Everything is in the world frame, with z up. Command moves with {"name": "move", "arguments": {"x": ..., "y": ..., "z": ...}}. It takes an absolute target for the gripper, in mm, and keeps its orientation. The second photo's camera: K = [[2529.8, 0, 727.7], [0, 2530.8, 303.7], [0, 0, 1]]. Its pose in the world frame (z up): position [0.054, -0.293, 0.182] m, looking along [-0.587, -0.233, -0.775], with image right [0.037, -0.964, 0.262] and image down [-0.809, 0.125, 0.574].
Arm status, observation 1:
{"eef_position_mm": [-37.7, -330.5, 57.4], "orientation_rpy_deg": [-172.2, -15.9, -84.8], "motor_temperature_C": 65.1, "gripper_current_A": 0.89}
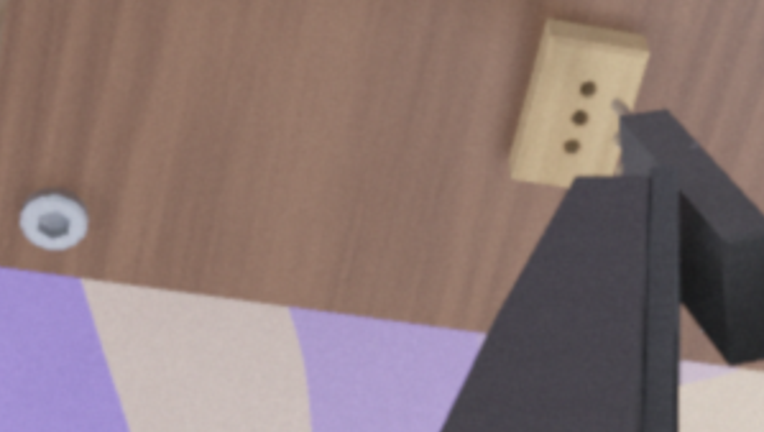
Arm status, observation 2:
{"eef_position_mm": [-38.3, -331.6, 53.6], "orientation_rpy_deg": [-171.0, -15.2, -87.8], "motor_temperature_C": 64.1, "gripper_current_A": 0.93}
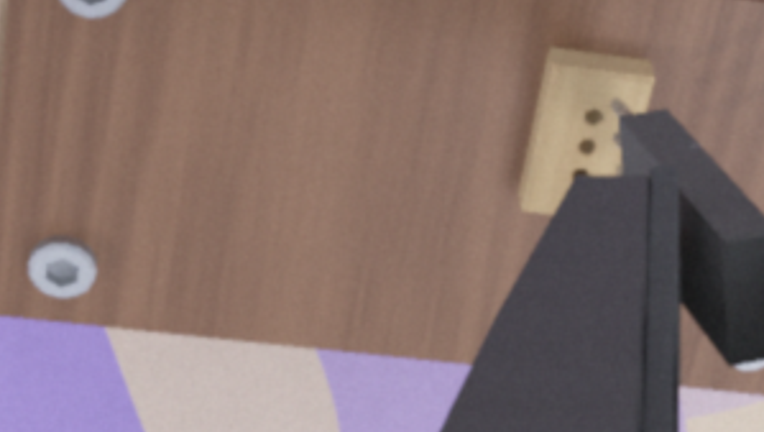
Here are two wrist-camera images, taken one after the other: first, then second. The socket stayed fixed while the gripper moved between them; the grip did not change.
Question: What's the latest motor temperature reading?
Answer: 64.1 C
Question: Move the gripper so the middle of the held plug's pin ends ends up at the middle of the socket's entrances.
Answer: {"name": "move", "arguments": {"x": -40.1, "y": -329.7, "z": 51.7}}
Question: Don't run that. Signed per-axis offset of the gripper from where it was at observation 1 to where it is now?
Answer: [-0.6, -1.1, -3.8]
